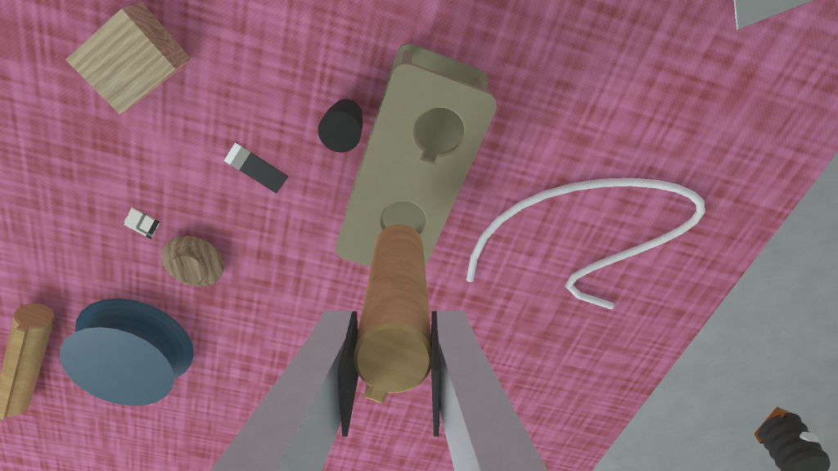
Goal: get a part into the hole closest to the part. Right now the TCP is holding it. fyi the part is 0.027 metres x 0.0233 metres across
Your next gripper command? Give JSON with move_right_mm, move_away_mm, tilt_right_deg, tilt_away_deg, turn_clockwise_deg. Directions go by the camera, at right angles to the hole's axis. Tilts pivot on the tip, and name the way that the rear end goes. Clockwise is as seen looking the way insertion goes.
{"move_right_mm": 1.4, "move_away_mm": 1.8, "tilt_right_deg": -1, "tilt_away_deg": 15, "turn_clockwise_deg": -4}
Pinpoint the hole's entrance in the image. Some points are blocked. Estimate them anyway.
(403, 221)
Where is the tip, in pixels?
(399, 246)
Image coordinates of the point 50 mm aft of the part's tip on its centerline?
(397, 284)
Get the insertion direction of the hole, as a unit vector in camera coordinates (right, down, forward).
[0.02, -0.53, 0.85]
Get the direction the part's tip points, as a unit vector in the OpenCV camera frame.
[-0.02, -0.29, 0.96]
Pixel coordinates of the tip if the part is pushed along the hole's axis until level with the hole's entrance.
(401, 218)
